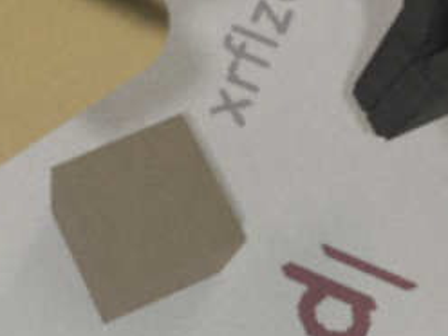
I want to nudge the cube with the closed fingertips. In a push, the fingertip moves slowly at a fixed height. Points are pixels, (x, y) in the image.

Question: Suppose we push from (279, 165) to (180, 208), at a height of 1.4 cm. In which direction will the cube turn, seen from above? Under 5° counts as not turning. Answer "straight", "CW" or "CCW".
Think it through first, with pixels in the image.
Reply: In the image, it goes mostly left.
The center of mass is at (140, 224).
The push's line passes through the center of mass.
Pushing left, through the center of mass, slides it with almost no turn.
Answer: straight
